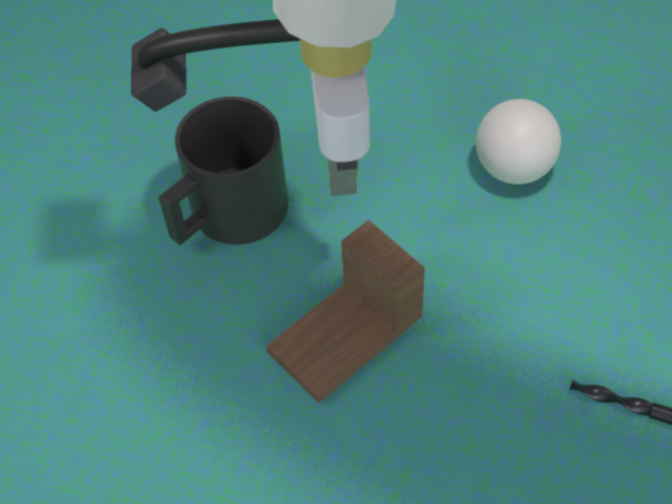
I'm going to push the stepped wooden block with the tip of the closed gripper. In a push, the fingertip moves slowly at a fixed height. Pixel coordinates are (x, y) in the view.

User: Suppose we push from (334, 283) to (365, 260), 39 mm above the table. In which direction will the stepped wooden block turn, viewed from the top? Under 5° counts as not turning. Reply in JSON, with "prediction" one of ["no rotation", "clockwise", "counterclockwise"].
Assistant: {"prediction": "clockwise"}
